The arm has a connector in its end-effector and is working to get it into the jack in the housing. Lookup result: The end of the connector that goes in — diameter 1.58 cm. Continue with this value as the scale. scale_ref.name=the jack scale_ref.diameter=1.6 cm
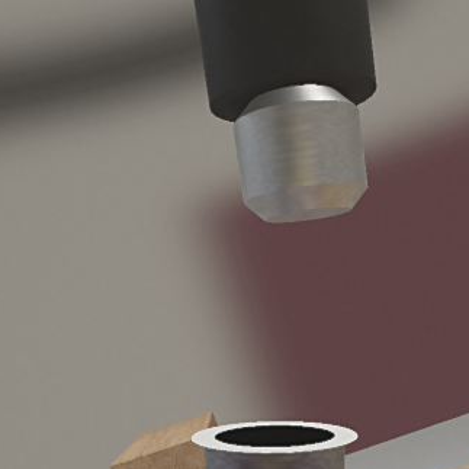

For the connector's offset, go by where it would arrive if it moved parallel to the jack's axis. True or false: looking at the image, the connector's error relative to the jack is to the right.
True
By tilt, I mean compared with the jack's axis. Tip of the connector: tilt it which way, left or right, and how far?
7° to the left
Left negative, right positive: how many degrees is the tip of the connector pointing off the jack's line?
7°
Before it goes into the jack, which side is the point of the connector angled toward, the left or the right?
It's angled toward the right.
